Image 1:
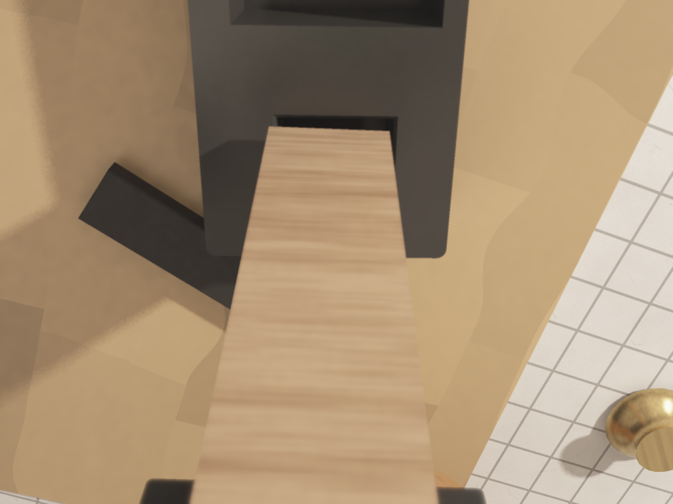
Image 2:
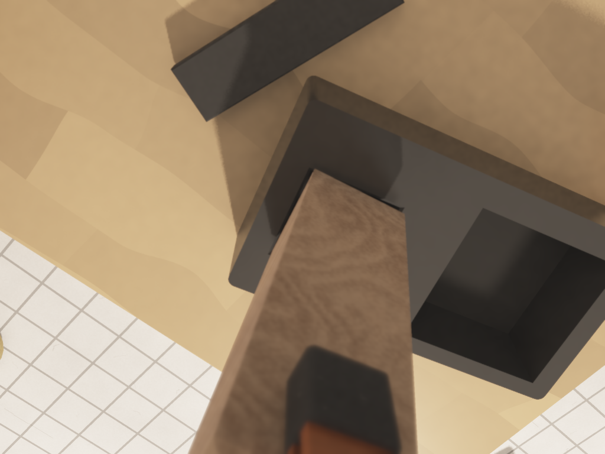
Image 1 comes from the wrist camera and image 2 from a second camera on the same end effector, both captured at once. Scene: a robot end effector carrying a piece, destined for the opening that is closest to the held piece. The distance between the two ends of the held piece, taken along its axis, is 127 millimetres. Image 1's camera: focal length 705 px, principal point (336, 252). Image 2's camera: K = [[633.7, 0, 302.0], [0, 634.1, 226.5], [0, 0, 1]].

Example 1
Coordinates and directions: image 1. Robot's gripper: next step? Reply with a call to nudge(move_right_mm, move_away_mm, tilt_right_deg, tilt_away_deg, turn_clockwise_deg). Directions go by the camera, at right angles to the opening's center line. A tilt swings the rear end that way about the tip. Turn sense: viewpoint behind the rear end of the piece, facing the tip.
nudge(2.0, -0.2, 0, -8, -1)
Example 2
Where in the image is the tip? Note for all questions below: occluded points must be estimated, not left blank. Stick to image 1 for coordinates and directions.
(327, 180)
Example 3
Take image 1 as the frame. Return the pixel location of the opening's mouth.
(334, 174)
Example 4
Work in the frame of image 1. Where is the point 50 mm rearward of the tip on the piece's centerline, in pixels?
(323, 287)
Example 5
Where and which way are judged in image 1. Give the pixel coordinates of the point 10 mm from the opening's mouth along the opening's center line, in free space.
(334, 187)
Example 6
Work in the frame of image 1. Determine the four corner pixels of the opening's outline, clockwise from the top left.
(276, 118), (394, 119), (388, 227), (278, 226)
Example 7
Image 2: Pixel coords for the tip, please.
(337, 230)
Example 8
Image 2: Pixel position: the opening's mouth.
(334, 231)
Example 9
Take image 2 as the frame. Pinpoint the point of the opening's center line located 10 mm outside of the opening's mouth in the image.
(336, 245)
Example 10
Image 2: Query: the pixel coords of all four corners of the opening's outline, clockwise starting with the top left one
(310, 171), (400, 208), (357, 286), (271, 252)
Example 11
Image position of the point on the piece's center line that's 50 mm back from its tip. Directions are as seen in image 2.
(322, 305)
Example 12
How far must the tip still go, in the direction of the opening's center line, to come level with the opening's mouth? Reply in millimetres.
3.6 mm
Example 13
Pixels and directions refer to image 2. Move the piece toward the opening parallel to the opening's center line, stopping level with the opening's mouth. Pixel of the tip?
(336, 226)
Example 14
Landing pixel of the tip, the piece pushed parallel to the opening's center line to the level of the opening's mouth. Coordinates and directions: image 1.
(327, 175)
